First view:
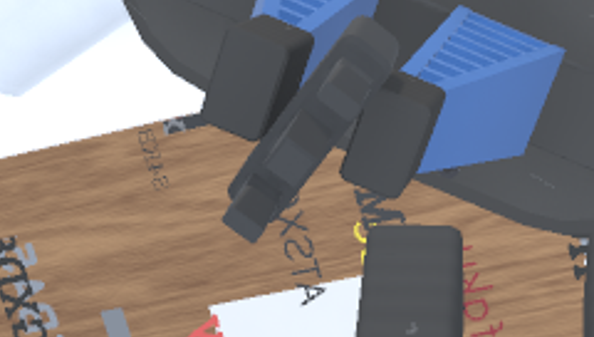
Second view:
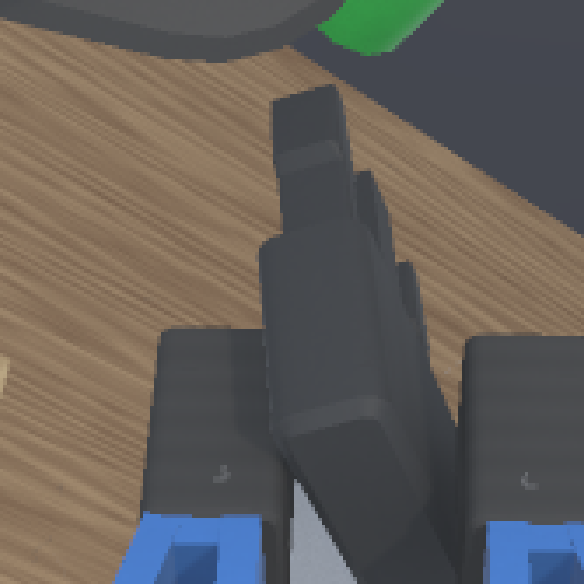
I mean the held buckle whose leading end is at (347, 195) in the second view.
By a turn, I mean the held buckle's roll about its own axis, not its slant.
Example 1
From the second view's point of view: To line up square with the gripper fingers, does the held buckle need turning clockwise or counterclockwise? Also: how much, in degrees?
17° clockwise

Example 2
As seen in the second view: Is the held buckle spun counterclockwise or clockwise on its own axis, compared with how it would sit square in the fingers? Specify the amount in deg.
17° counterclockwise

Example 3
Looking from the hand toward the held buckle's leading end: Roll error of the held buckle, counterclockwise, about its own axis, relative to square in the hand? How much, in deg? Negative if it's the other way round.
17

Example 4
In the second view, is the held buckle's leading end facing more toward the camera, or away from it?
Away
